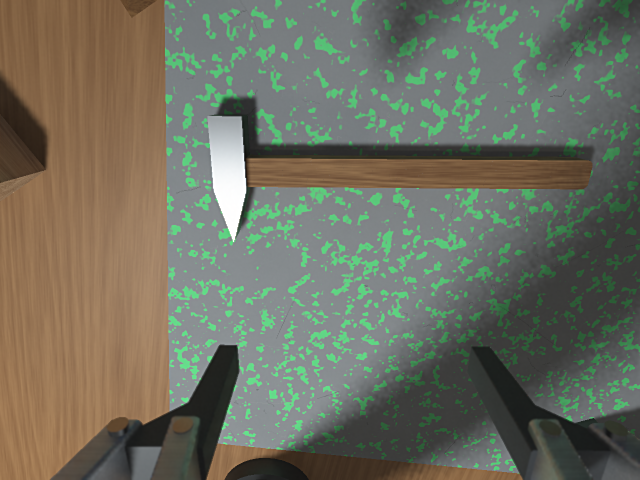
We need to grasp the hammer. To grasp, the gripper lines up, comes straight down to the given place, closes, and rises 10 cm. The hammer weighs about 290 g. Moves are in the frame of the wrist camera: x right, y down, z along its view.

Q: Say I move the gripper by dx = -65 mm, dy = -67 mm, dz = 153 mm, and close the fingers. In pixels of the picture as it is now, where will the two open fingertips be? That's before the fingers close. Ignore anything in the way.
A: [191, 199] and [295, 199]

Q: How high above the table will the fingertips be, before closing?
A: 13 mm

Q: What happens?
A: It's held firmly, and lifts cleanly.
